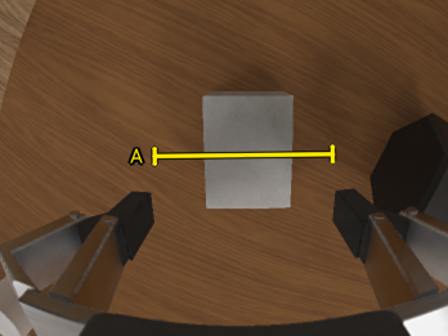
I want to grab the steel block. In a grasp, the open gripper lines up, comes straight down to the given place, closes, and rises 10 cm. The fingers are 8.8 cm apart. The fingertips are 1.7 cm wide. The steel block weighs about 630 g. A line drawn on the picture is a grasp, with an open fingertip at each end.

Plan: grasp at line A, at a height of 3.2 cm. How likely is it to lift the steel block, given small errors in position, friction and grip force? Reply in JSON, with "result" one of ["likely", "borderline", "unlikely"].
{"result": "likely"}
